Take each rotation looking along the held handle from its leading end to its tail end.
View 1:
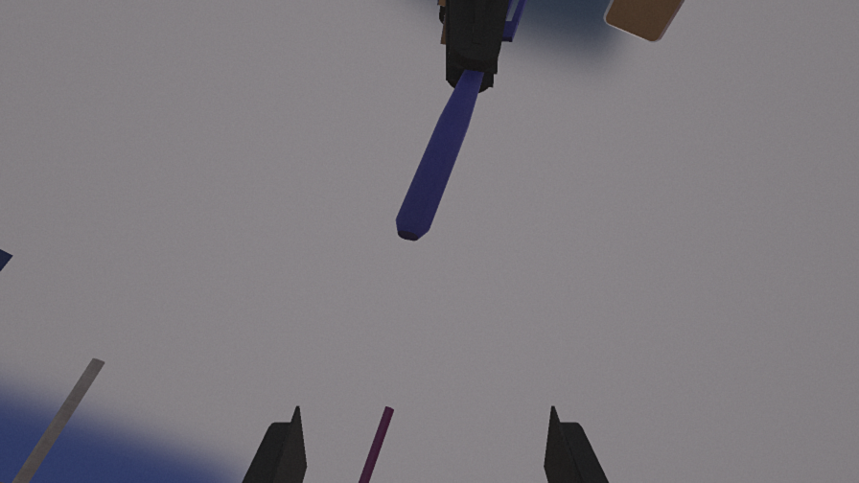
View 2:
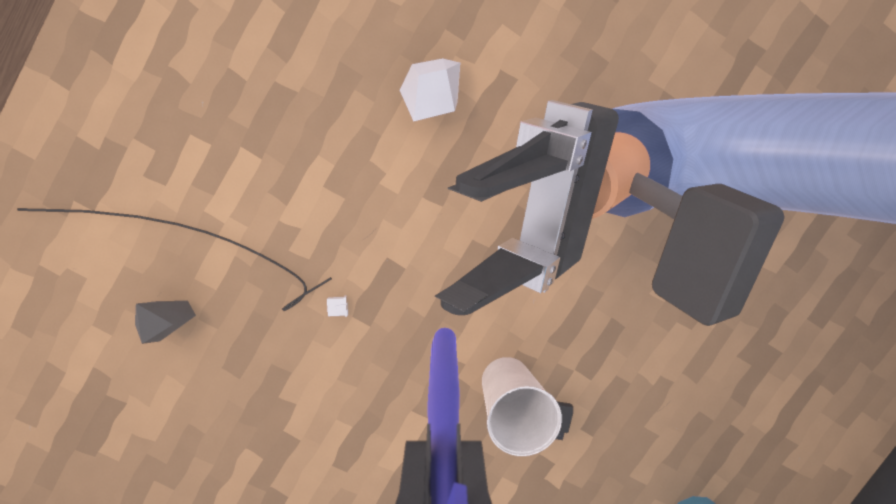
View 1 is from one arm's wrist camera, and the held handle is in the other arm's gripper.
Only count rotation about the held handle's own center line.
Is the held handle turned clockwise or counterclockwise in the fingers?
Counterclockwise

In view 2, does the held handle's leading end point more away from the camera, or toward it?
Away

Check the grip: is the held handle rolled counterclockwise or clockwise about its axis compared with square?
Counterclockwise
